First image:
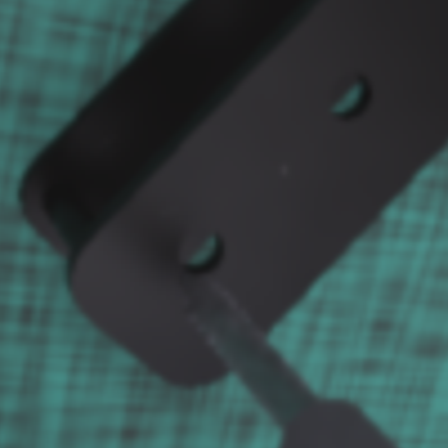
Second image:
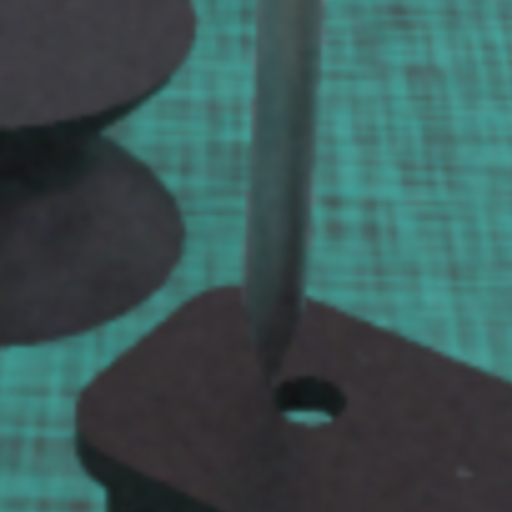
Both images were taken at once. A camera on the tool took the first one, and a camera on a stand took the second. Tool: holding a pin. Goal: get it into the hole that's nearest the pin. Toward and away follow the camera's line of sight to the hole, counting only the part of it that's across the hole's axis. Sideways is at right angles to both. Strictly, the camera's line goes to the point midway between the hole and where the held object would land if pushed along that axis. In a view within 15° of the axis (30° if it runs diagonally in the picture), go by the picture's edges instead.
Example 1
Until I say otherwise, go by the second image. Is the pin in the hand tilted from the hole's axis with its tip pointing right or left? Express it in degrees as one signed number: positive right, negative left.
-1
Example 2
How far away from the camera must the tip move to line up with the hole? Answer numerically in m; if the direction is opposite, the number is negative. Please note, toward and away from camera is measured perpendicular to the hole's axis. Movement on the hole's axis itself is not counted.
-0.0014
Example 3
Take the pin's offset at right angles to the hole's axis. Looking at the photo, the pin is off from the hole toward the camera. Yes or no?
No
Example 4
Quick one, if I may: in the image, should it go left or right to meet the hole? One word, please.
right
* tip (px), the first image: (184, 276)
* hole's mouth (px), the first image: (201, 252)
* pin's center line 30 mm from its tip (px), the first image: (282, 393)
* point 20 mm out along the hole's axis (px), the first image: (266, 325)
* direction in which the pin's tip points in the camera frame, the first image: [-0.49, -0.26, 0.83]
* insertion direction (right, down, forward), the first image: [-0.49, -0.27, 0.83]
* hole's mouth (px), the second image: (309, 399)
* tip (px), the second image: (269, 383)
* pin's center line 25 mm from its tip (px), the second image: (285, 97)
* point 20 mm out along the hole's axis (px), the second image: (321, 171)
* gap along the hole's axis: 0.0002 m
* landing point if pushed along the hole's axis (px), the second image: (268, 385)
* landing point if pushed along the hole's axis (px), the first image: (183, 275)
